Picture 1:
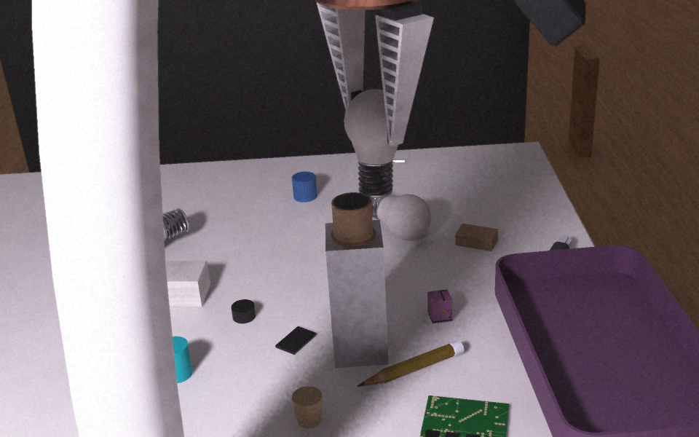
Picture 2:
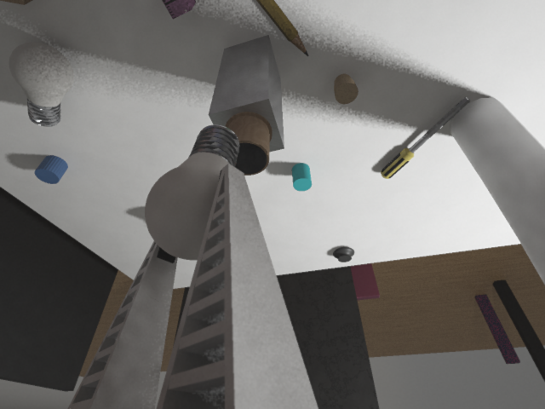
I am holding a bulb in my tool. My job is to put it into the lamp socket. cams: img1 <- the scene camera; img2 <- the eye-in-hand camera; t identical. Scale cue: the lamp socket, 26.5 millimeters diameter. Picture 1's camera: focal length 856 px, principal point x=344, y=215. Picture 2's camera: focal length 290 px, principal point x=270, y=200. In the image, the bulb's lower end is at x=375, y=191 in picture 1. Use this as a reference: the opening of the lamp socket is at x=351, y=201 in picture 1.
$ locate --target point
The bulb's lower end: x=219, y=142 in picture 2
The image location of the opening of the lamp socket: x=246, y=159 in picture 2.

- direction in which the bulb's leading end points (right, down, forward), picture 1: [0.02, 0.91, 0.40]
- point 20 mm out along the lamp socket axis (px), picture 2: x=244, y=181
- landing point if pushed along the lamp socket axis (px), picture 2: x=219, y=140

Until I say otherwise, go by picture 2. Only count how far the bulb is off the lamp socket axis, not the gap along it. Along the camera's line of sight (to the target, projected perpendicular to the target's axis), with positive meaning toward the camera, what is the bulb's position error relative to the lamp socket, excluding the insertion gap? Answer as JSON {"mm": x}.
{"mm": 11.6}

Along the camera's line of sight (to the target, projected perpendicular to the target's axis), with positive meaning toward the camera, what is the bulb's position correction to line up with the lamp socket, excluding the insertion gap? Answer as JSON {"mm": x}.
{"mm": -11.6}
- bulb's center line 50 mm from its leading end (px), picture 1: x=375, y=126
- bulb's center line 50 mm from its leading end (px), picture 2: x=198, y=204
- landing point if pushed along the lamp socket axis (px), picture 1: x=375, y=193

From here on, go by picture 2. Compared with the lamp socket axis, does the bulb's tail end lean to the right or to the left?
left

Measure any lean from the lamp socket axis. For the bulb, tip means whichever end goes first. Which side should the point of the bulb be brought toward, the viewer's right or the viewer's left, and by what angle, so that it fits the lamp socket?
The viewer's left, 5°
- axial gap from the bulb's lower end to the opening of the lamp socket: 0.0012 m
